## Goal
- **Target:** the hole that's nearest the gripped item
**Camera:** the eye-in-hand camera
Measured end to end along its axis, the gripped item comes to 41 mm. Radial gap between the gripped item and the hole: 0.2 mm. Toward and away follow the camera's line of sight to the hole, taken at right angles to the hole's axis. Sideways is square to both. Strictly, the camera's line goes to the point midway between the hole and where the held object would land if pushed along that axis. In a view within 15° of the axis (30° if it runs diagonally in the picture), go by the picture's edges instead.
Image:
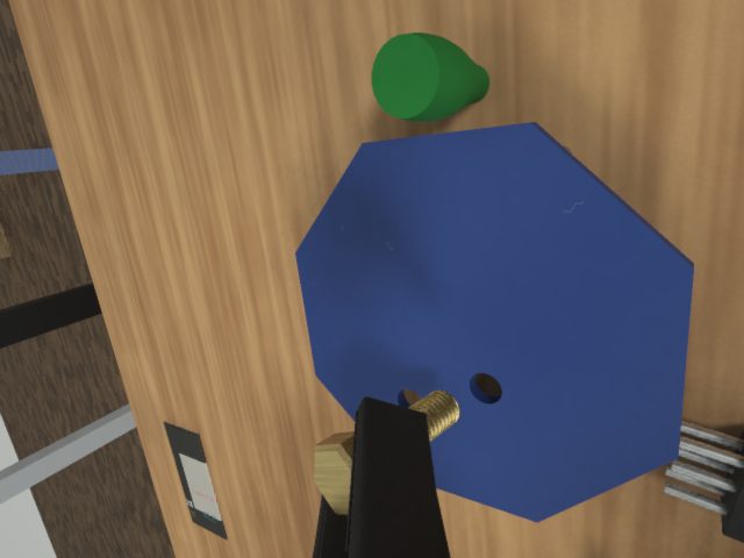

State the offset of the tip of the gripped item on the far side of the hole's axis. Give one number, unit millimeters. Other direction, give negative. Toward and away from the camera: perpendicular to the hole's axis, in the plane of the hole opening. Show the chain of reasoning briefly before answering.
Tip at (444, 406), hole at (485, 388)
Gap along the axis ≈ 20.8 mm
Pushed straight in, it lands at (473, 372)
Its miss has a component of 5.4 px toward the camera
Scale that way ≈ 2.64 px/mm
Offset = 5.4 / 2.64 = 2.0 mm
Answer: -2.0
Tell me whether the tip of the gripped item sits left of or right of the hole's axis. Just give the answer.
left
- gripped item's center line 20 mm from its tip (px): (398, 438)
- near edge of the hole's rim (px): (494, 377)
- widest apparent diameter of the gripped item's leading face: 37 px
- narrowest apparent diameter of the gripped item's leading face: 26 px
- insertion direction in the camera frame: [0.54, -0.30, 0.79]
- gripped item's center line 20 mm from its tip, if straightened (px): (409, 449)
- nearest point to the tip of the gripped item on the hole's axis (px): (457, 425)
